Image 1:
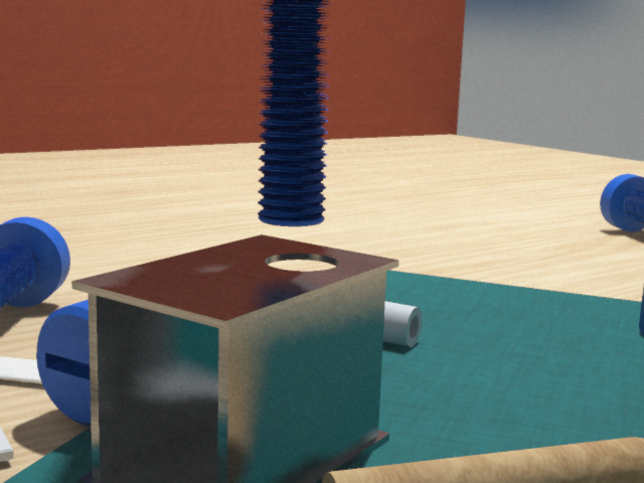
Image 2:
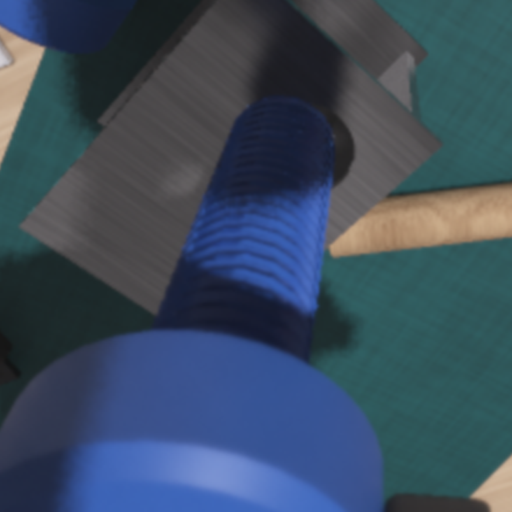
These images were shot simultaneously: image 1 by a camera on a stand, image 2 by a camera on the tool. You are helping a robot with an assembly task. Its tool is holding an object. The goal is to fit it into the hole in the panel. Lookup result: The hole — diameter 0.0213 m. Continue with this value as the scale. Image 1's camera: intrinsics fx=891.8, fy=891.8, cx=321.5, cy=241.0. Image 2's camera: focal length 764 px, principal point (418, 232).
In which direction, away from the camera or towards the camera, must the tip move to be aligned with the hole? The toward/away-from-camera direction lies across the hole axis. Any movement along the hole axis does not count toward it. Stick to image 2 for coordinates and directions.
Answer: Away

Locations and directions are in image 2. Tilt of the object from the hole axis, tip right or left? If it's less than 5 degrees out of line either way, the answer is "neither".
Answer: neither

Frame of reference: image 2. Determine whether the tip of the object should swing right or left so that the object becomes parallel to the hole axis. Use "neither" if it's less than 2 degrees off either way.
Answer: neither
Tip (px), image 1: (291, 220)
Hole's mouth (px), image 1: (302, 261)
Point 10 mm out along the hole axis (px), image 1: (303, 227)
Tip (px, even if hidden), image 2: (283, 142)
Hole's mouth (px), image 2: (303, 150)
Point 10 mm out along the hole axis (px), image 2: (299, 173)
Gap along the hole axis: 10.6 mm
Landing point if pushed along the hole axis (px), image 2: (289, 119)
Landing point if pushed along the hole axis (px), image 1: (290, 256)
